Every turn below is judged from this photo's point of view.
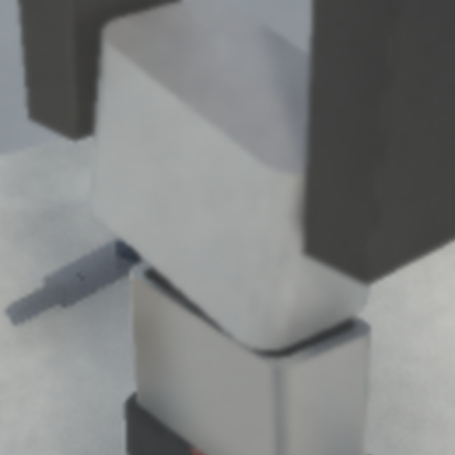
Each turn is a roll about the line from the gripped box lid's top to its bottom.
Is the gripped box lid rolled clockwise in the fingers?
Yes

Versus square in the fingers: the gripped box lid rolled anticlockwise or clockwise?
Clockwise
